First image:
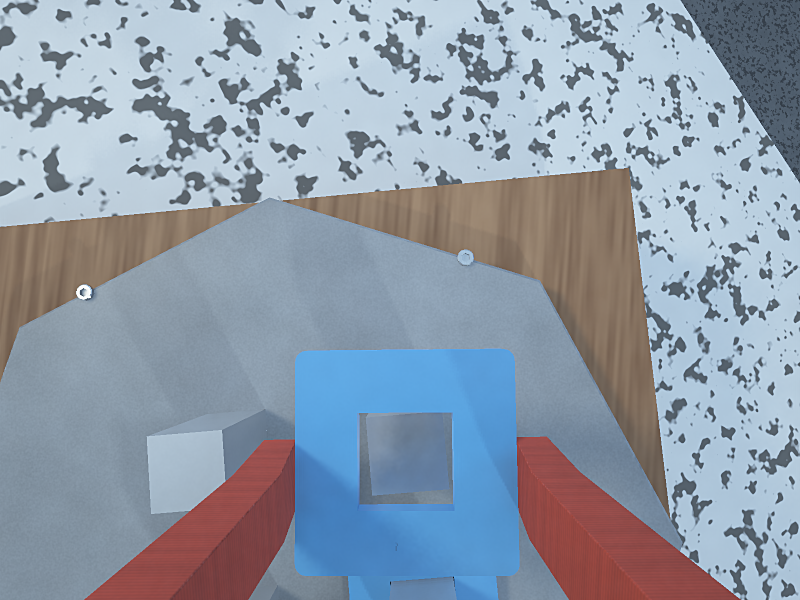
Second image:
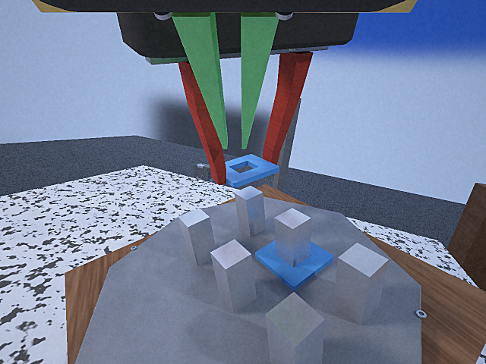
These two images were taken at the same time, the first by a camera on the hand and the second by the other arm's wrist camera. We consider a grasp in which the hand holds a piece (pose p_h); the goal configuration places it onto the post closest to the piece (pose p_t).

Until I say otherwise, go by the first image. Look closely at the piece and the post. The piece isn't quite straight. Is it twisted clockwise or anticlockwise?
clockwise

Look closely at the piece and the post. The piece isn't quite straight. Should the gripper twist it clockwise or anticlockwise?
anticlockwise

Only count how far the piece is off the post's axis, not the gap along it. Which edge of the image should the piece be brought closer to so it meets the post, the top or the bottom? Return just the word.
bottom

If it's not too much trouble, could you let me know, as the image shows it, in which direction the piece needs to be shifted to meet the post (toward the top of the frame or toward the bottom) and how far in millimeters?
Toward the bottom of the frame, 3.4 mm
